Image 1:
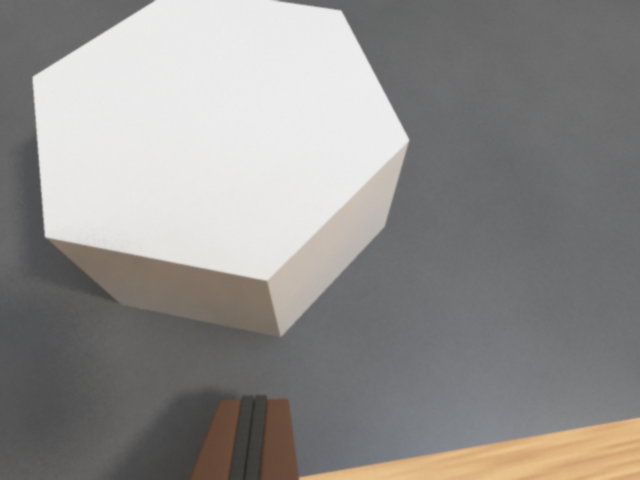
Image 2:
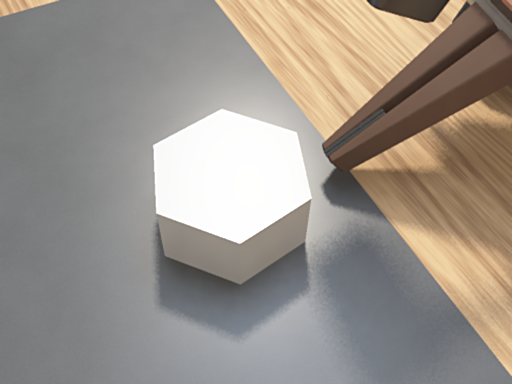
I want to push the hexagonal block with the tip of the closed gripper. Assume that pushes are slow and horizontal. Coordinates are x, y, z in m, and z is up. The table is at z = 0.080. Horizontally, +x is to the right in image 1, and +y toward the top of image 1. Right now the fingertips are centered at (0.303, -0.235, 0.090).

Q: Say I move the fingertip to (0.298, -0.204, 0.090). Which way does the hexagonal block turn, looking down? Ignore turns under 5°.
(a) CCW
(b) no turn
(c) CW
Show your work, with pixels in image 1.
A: The push goes from (257, 423) to (241, 267).
In image 1, it goes mostly up.
The center of mass is at (228, 160). Projected to the push's height, it's at (233, 176).
The push's line passes through the center of mass.
Pushing up, through the center of mass, slides it with almost no turn.
Answer: b

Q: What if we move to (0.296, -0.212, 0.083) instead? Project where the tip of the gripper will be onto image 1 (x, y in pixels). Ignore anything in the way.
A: (236, 311)

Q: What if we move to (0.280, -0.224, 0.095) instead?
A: (134, 353)

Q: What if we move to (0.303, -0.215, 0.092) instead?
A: (262, 311)

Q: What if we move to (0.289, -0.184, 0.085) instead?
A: (213, 198)
